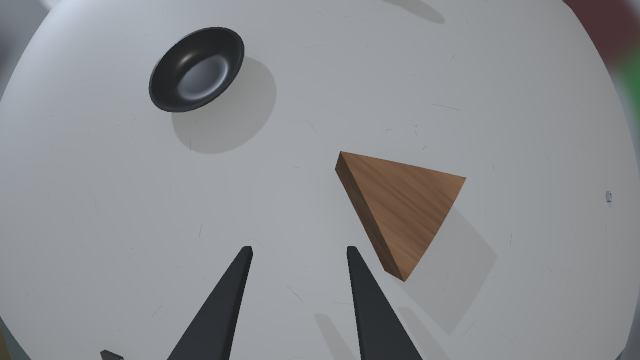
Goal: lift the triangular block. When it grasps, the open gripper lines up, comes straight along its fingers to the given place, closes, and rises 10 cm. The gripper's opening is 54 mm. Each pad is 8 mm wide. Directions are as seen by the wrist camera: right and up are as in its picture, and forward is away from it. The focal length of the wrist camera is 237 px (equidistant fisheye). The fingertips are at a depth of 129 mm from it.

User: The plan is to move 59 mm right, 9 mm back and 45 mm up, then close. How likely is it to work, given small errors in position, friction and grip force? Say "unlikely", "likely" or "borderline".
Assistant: unlikely
